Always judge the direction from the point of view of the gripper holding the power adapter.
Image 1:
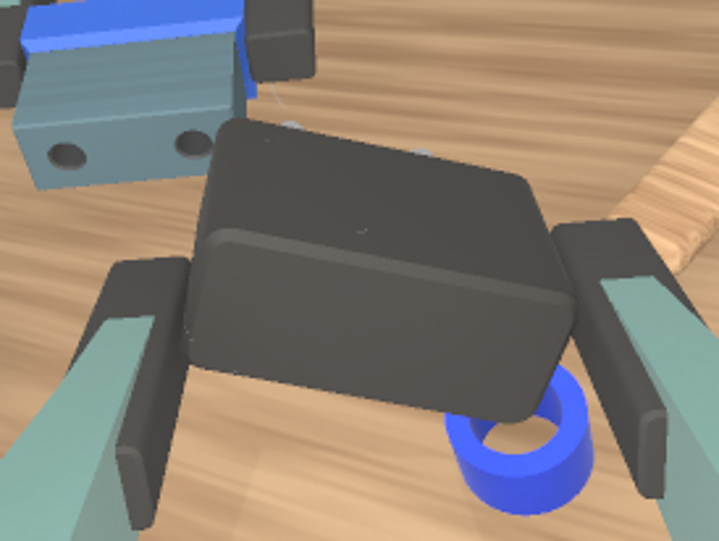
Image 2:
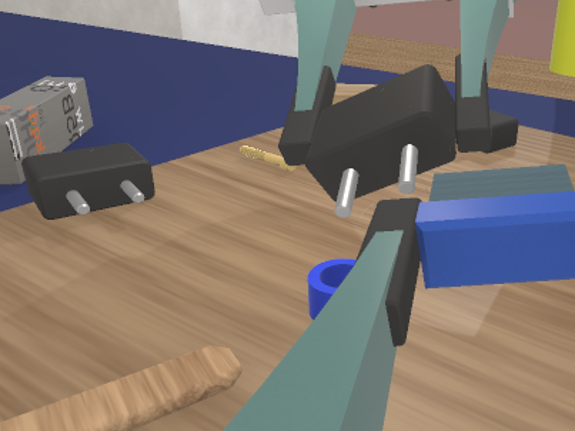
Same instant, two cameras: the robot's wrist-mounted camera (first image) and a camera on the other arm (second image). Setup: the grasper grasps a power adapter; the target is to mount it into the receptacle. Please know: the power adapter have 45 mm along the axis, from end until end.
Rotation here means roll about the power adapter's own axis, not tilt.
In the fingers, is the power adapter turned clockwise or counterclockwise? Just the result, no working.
clockwise
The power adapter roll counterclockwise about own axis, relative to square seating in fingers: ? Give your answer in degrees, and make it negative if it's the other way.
-19
